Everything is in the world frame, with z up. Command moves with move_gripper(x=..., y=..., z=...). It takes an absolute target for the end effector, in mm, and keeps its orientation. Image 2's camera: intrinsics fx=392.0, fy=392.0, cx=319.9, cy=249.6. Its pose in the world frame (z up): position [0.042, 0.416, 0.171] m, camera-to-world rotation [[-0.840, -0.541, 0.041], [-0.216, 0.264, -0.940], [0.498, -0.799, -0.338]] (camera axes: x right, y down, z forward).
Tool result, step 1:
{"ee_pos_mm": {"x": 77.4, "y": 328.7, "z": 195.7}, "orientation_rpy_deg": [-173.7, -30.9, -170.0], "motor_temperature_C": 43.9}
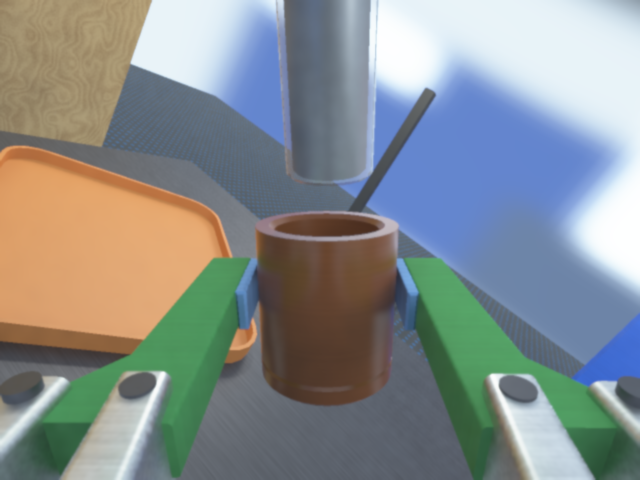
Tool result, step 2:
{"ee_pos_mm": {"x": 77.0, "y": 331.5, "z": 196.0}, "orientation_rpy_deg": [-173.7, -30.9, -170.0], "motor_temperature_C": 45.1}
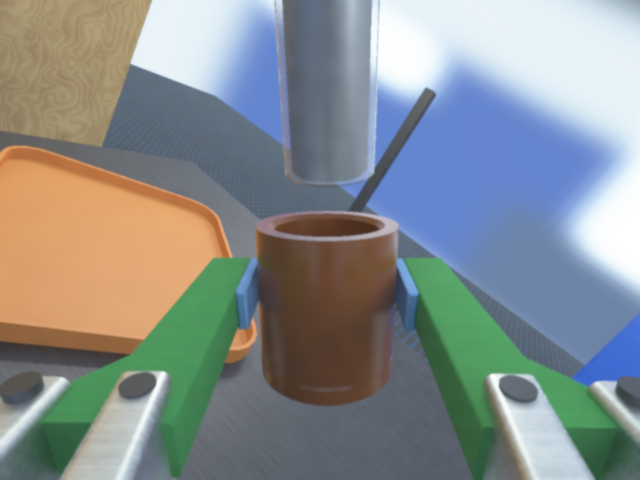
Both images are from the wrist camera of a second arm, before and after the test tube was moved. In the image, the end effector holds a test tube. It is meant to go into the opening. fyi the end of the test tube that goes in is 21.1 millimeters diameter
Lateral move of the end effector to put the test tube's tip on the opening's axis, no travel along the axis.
move_gripper(x=76.7, y=336.2, z=196.2)

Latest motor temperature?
45.1 C
